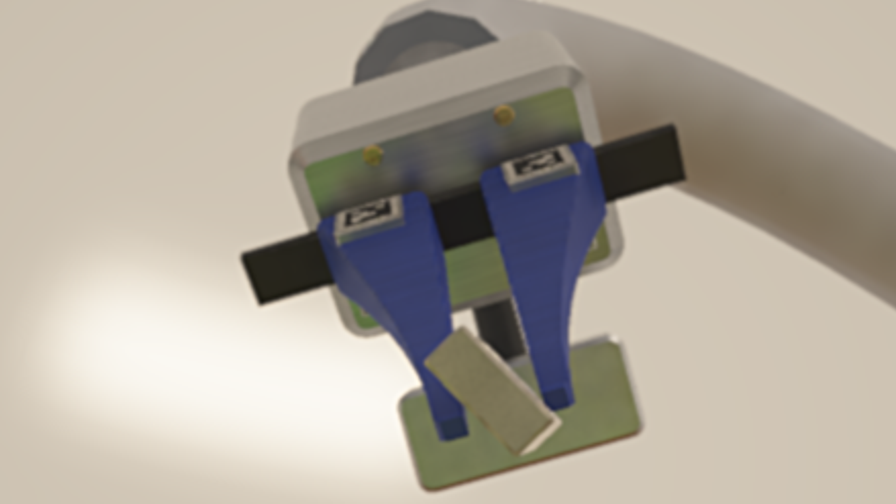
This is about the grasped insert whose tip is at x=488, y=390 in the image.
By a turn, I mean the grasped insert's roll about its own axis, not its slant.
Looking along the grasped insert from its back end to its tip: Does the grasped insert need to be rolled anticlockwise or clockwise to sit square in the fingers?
anticlockwise
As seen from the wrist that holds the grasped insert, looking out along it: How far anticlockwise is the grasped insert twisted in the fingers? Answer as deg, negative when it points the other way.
-29
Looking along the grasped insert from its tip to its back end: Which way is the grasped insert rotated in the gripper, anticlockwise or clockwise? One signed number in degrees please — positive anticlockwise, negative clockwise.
+29
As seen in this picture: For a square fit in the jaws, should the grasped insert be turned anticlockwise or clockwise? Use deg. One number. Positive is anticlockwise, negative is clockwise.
-29
